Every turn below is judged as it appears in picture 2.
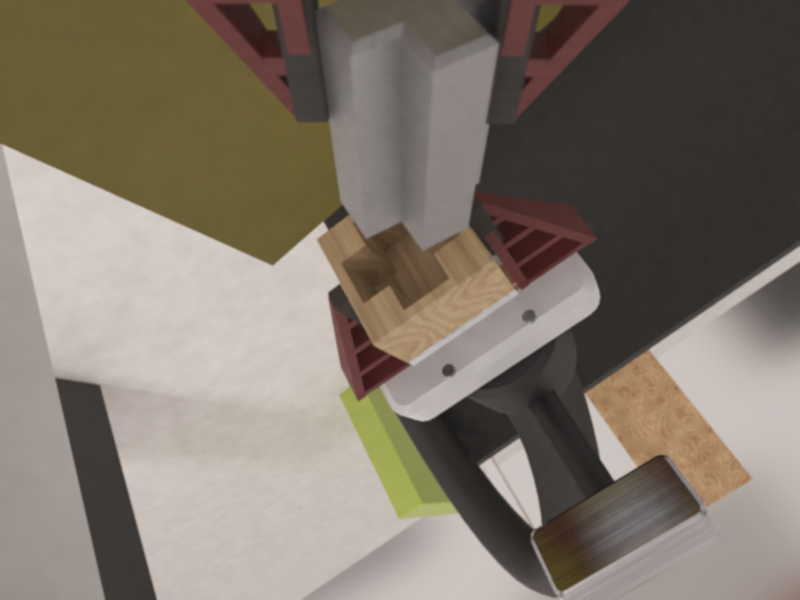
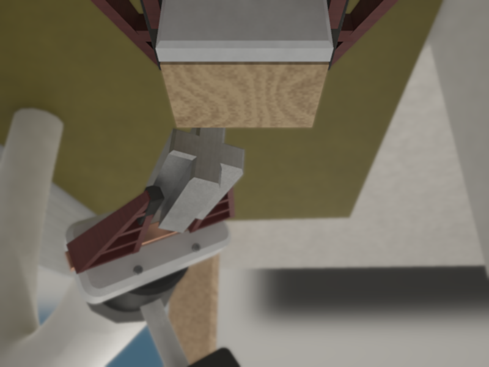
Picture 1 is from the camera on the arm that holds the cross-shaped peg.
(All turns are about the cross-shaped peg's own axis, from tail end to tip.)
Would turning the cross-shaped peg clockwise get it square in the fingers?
No
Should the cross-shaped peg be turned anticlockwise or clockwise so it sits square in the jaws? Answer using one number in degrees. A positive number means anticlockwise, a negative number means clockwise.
+31.4
